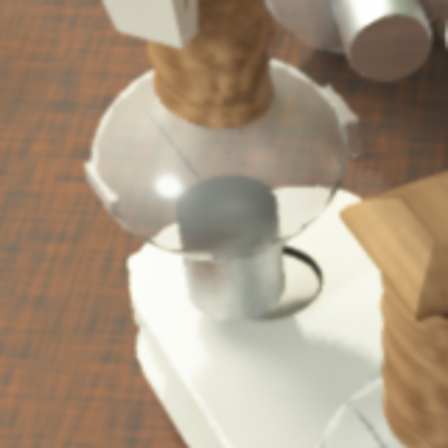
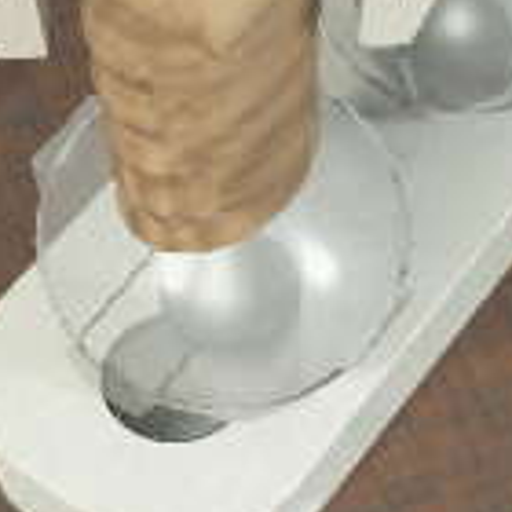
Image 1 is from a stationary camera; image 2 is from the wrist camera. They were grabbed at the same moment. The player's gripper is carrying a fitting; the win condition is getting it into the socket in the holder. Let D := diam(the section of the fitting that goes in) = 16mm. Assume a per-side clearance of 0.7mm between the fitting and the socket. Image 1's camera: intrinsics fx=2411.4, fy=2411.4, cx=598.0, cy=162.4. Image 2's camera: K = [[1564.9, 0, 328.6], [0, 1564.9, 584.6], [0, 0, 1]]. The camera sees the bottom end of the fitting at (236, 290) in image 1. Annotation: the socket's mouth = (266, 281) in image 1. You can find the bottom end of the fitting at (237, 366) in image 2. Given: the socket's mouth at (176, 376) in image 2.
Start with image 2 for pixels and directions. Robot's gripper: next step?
Swing the fitting's back end 3 deg further from the camera, pivoting on its tip. Move the fitting 8 mm to the left and 2 mm further from the camera. Then slide it straight in.
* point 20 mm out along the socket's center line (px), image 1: (260, 189)
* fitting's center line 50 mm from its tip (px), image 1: (207, 36)
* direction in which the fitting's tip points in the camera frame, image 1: [-0.01, 0.79, 0.62]
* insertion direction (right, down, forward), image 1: [-0.04, 0.77, 0.64]
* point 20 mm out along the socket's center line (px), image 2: (165, 282)
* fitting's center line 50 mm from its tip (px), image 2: (213, 98)
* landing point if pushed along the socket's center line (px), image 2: (238, 383)
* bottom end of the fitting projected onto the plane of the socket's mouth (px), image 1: (237, 308)

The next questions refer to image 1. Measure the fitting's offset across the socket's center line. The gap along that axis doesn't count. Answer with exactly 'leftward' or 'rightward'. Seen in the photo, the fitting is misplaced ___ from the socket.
leftward

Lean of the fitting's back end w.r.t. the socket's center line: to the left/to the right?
left

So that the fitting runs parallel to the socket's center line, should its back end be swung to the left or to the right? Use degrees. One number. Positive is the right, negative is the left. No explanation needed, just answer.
2
